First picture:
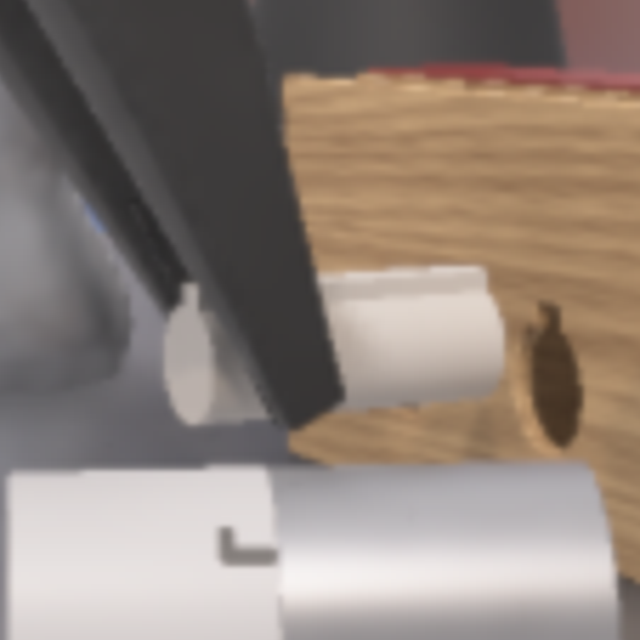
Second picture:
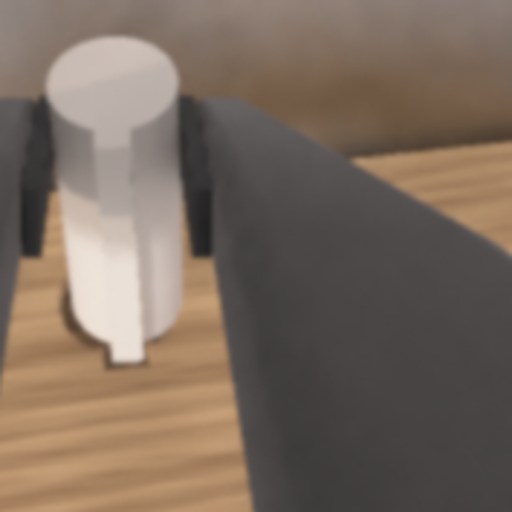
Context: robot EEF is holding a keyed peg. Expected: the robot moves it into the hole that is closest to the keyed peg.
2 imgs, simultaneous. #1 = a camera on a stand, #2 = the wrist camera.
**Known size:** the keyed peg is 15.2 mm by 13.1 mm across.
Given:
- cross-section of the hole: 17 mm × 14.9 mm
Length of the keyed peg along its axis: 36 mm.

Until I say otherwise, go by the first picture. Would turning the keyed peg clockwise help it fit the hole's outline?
No.

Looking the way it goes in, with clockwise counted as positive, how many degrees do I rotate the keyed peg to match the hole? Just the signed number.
-7

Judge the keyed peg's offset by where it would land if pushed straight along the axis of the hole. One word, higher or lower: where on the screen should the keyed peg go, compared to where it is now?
lower

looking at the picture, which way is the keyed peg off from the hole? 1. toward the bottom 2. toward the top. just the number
2

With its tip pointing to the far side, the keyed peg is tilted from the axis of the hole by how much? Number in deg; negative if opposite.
1

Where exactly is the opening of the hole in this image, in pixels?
(546, 387)

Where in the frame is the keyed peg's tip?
(475, 341)

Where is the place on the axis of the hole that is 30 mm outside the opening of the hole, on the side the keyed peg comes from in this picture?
(314, 407)

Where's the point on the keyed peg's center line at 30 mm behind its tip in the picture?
(240, 360)

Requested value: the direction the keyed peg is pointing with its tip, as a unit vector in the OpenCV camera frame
[0.91, -0.02, 0.41]

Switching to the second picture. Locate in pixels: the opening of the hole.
(118, 299)

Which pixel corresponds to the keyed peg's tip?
(127, 295)

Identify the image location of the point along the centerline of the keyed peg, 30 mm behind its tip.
(115, 124)

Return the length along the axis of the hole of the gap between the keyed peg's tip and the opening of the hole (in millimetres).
9 mm

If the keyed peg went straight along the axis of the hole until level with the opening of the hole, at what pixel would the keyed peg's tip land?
(128, 339)

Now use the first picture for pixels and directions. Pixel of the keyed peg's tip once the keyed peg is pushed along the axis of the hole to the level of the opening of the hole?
(543, 336)

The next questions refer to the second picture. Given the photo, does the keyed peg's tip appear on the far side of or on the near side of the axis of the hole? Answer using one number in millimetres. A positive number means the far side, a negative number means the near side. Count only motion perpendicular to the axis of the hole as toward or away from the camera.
-6

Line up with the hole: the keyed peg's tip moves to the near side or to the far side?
far side
